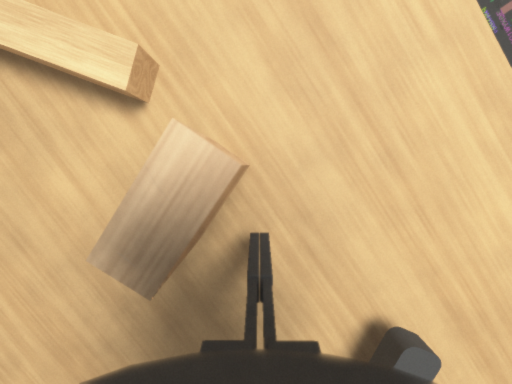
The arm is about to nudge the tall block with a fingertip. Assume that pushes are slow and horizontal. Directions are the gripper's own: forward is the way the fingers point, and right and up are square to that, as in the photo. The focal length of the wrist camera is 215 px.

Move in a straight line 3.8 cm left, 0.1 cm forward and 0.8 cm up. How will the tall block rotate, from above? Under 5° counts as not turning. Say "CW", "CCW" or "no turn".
CW

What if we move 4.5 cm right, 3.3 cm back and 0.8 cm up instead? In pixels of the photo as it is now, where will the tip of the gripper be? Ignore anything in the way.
[373, 269]

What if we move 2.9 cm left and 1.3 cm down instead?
[209, 262]

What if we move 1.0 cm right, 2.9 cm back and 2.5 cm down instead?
[282, 325]
